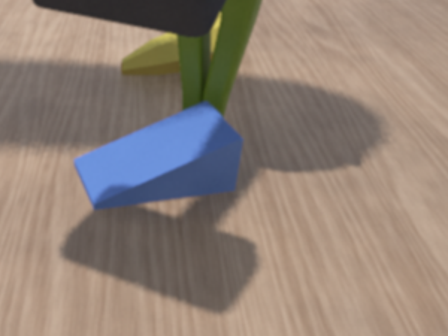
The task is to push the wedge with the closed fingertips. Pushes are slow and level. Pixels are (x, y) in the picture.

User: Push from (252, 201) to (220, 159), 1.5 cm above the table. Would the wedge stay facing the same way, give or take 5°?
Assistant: No.
